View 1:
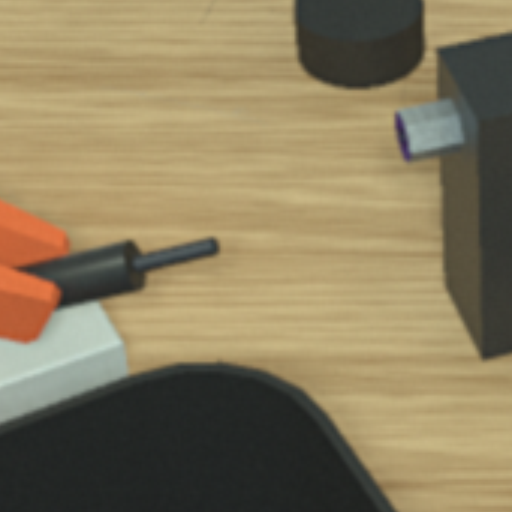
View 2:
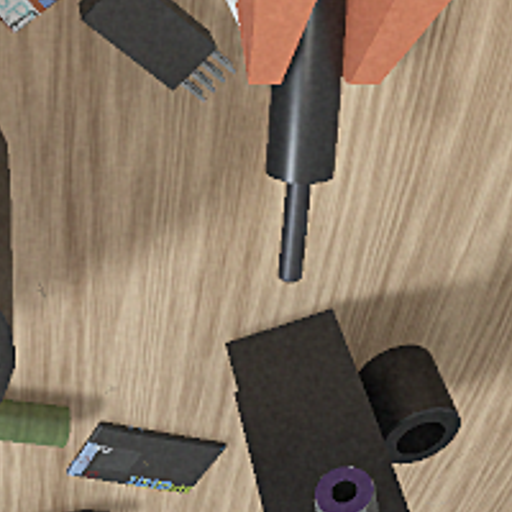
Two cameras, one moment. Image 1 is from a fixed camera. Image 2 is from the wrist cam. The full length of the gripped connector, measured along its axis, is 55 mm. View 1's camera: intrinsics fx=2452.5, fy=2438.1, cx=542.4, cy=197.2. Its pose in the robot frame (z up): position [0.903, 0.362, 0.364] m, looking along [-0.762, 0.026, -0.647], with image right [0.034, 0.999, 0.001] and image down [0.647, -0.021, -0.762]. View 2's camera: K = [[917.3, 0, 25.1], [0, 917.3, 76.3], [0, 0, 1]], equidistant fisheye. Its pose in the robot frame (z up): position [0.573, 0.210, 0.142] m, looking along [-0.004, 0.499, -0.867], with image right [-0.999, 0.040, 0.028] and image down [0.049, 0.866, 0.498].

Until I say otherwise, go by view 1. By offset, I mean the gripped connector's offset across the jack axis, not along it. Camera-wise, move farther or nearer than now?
Nearer
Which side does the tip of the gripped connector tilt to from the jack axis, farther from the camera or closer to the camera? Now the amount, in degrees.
27° closer
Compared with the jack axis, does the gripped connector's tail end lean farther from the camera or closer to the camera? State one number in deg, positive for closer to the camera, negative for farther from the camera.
-27
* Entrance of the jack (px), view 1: (402, 137)
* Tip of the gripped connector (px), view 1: (217, 245)
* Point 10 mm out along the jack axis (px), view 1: (354, 147)
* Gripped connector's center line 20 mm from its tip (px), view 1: (126, 267)
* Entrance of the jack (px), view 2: (344, 491)
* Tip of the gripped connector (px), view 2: (289, 279)
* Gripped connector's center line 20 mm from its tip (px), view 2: (300, 160)
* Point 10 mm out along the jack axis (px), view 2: (338, 463)
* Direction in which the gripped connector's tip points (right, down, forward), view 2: [0.00, 0.98, 0.21]
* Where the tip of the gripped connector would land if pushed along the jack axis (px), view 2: (322, 417)
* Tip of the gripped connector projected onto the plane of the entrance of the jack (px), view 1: (404, 201)
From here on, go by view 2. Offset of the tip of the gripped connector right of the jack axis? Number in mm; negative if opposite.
-1.0
